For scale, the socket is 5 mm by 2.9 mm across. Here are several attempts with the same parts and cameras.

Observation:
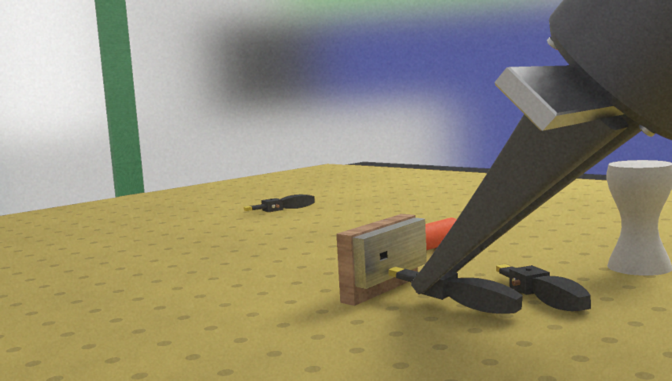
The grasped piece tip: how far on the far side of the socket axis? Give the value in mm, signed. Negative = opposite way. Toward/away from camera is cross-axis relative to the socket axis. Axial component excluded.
+5.6
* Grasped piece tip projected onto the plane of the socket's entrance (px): (389, 270)
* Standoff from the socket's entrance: 1.2 mm

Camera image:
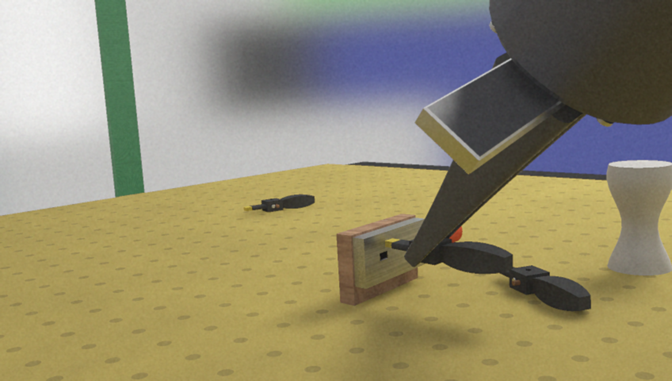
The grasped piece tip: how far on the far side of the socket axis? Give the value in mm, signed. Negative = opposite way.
+1.7
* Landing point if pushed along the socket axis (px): (387, 242)
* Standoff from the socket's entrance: 0.4 mm

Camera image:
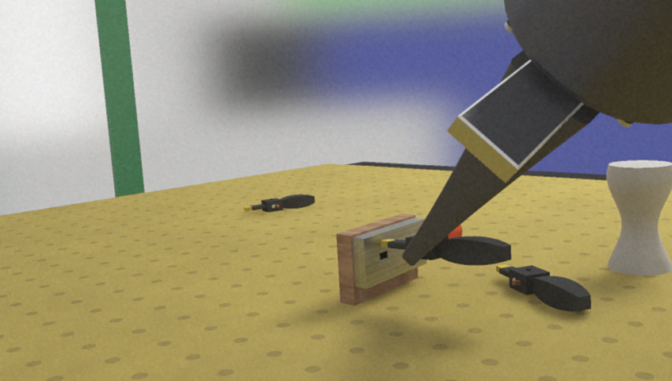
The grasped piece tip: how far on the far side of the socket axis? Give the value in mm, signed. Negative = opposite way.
-1.3
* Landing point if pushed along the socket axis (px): (383, 242)
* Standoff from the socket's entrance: 0.4 mm

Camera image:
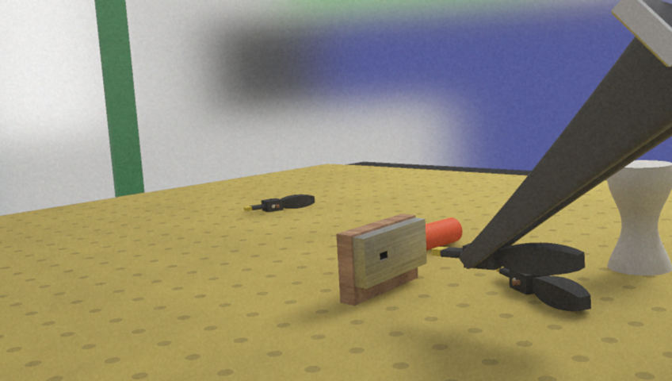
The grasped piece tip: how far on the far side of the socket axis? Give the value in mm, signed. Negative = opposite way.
-4.8
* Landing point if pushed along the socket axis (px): (378, 243)
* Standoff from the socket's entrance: 27.4 mm

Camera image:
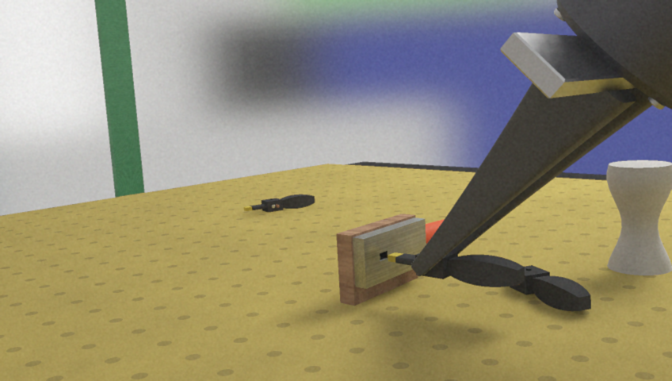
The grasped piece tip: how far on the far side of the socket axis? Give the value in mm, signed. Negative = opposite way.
0.0
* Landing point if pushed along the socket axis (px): (383, 255)
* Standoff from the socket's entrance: 3.9 mm

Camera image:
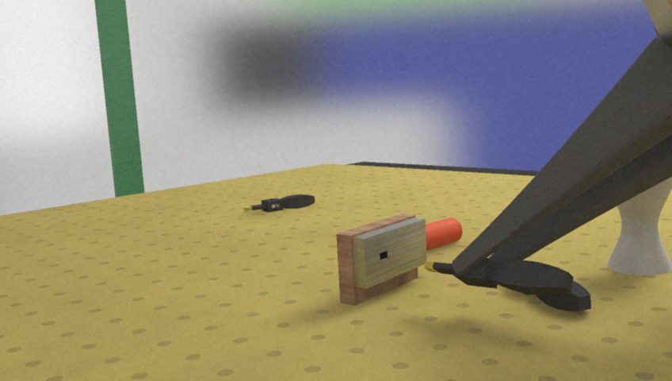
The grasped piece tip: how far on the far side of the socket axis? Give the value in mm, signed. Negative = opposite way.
+0.6
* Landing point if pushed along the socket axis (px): (383, 260)
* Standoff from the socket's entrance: 21.5 mm
